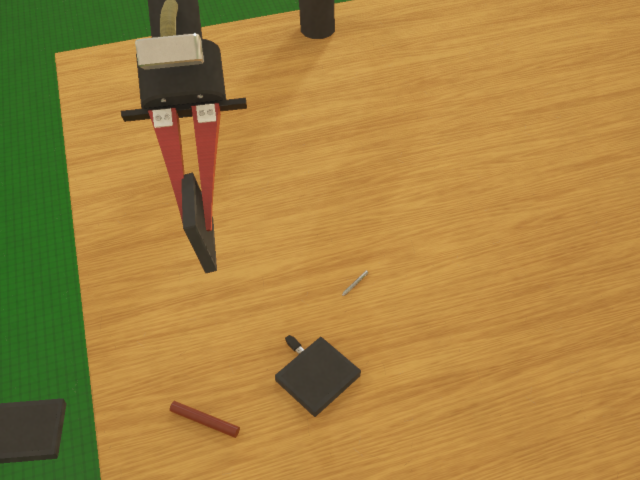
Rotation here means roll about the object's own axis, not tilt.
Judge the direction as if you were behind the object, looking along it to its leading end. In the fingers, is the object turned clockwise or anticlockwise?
clockwise
